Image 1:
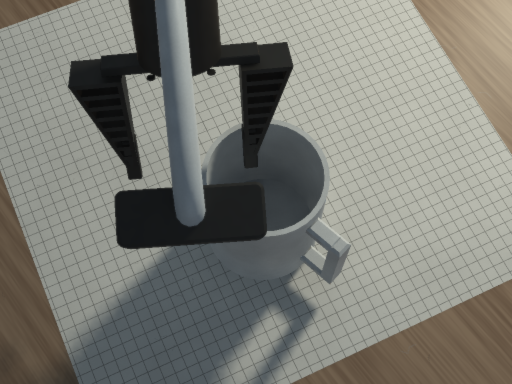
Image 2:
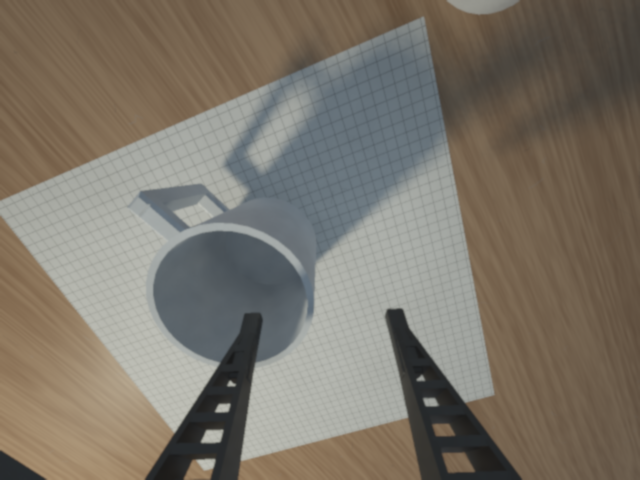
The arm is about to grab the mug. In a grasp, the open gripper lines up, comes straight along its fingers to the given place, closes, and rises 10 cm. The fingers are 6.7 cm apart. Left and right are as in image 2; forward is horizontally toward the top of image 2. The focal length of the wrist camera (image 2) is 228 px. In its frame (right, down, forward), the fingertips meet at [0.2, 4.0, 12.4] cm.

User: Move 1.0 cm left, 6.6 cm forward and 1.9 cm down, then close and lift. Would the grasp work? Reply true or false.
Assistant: false

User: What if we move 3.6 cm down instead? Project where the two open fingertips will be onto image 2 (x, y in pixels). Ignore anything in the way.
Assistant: [274, 284] and [371, 281]

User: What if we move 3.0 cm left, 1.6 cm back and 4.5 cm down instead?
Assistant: [238, 296] and [327, 294]
